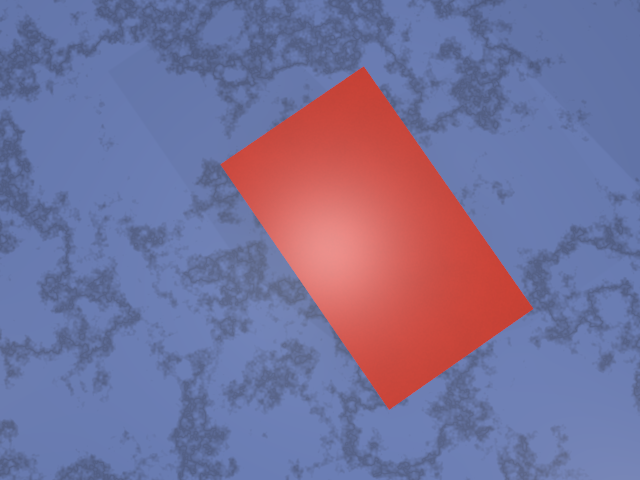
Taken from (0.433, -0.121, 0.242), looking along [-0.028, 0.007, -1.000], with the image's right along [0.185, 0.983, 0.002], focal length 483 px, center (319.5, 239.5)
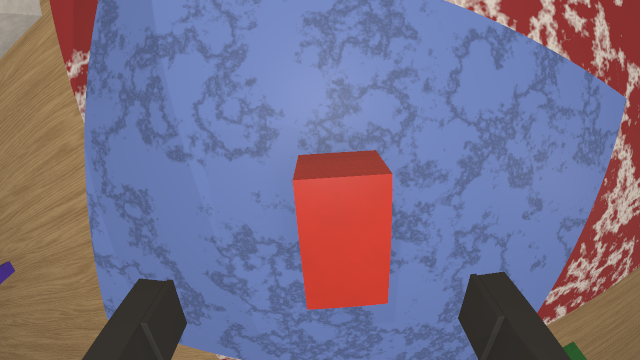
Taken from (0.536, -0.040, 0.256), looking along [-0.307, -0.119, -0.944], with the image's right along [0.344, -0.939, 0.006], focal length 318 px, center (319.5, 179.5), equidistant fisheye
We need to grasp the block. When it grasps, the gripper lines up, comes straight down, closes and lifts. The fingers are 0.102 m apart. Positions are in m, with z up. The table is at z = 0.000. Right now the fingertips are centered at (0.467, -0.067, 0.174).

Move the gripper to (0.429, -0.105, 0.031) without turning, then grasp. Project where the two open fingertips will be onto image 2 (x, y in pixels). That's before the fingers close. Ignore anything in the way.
(285, 233) and (409, 229)

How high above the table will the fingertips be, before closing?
0.031 m

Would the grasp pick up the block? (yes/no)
yes

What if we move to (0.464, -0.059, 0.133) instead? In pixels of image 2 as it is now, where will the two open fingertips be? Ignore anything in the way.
(195, 245) and (414, 242)

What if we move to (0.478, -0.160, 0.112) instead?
(394, 260) and (541, 245)

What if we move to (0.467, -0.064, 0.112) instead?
(217, 223) and (413, 220)

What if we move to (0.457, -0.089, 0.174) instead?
(234, 338) and (492, 322)
